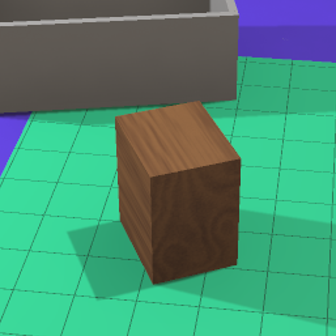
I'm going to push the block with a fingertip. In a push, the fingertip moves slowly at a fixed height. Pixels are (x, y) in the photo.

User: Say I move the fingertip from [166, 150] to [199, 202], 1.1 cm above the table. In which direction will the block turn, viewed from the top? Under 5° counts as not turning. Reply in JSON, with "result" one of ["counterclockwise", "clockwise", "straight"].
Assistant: {"result": "clockwise"}
